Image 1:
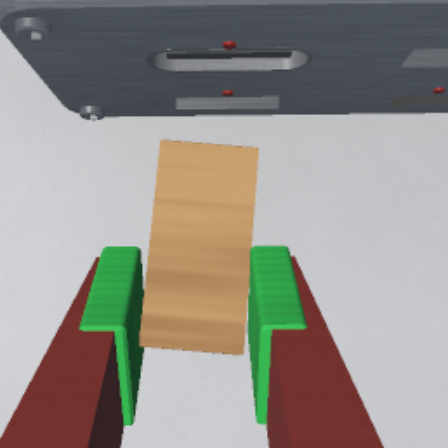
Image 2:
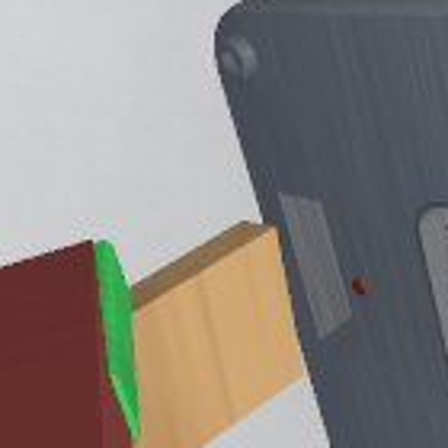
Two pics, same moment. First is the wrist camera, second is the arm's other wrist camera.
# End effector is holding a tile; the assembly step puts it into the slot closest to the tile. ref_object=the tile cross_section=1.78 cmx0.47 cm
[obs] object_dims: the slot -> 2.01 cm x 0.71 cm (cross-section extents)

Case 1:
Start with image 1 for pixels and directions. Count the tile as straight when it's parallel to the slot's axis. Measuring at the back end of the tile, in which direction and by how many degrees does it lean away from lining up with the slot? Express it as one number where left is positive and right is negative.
+5°
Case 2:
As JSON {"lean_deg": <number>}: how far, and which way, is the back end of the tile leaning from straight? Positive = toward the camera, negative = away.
{"lean_deg": 6}
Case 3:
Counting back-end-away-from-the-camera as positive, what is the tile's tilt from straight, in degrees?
-6 degrees
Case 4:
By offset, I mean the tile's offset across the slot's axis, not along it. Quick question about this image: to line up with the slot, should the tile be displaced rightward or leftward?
It should be displaced rightward.
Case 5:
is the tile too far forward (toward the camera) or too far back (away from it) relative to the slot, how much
too far forward, 4 mm
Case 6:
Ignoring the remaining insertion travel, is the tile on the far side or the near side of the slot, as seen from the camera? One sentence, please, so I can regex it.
It is on the near side.
